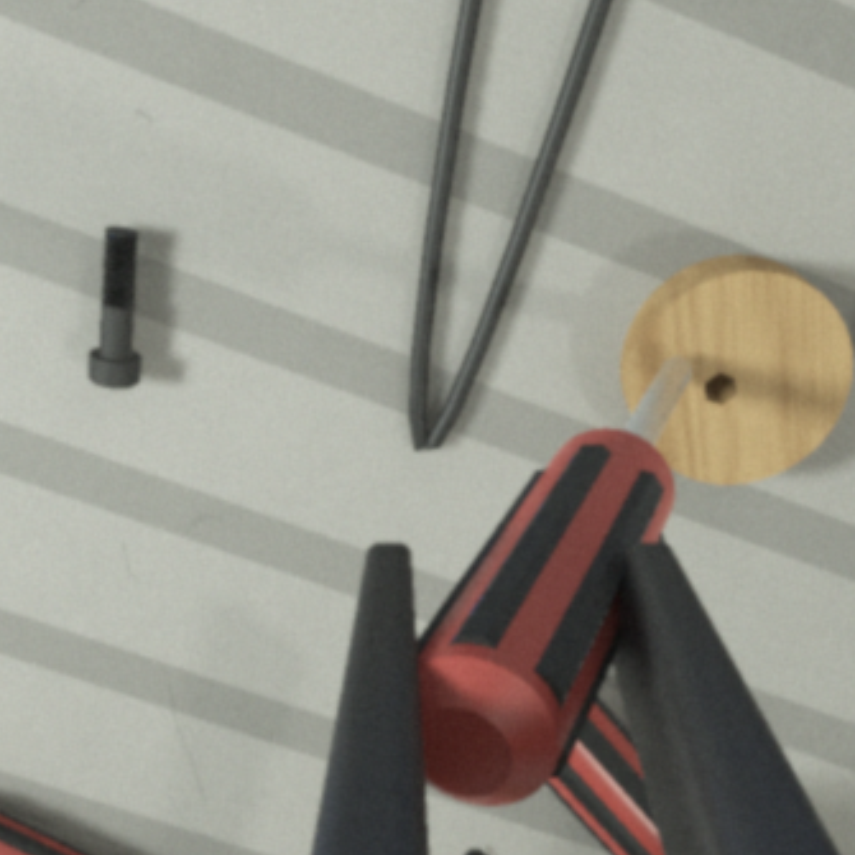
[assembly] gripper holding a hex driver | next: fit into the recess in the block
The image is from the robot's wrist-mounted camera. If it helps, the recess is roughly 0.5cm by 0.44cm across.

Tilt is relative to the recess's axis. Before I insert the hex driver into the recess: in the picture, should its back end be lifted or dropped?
Lifted
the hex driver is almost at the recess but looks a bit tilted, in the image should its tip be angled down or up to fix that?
its tip should be angled down.
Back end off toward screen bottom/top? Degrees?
Toward screen bottom, 2°
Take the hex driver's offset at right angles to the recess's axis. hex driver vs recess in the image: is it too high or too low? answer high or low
high
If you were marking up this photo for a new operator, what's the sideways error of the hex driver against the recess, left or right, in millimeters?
Left, 7 mm
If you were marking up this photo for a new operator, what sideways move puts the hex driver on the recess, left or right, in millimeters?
Right, 7 mm
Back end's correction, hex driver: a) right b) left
a
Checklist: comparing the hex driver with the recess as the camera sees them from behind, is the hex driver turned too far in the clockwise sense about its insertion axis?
Yes
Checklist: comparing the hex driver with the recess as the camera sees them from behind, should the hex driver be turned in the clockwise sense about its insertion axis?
No
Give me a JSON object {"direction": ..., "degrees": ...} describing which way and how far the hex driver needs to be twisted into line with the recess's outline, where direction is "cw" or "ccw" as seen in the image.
{"direction": "ccw", "degrees": 11}
